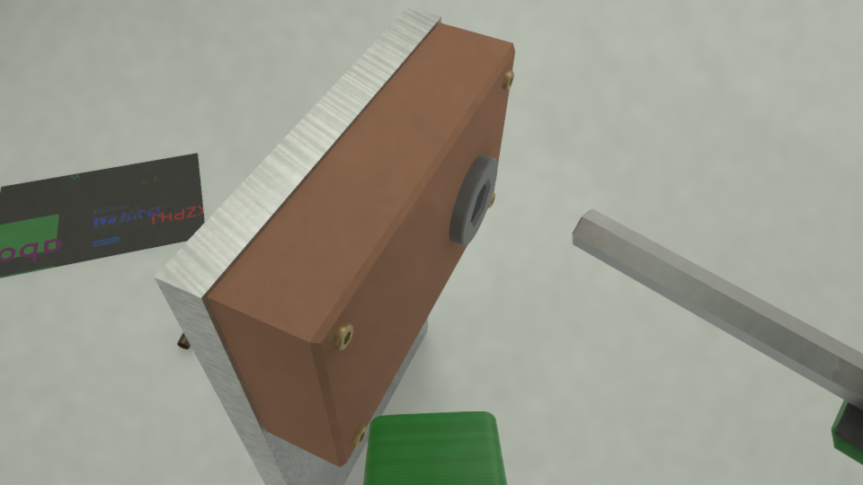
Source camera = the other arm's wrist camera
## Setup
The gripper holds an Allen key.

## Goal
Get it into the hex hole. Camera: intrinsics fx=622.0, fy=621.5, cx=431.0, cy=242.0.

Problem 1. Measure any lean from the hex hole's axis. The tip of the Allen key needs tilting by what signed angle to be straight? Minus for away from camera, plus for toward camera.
+11.8°
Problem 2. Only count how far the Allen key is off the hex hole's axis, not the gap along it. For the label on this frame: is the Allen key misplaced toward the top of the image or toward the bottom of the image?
Top
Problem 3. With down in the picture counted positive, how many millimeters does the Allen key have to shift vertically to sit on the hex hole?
2.6 mm
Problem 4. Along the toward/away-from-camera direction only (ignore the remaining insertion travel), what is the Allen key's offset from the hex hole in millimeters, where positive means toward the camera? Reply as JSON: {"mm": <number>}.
{"mm": -17.4}
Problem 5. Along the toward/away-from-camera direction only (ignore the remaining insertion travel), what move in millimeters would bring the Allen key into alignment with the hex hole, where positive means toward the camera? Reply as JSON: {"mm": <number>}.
{"mm": 17.4}
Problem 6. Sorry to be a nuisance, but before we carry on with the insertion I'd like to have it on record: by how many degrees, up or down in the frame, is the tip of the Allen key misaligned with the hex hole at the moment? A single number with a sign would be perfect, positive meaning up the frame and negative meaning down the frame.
+9.9°
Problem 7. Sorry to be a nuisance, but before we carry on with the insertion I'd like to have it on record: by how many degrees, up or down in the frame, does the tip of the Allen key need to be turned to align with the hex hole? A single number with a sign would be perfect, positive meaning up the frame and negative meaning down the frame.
-9.9°
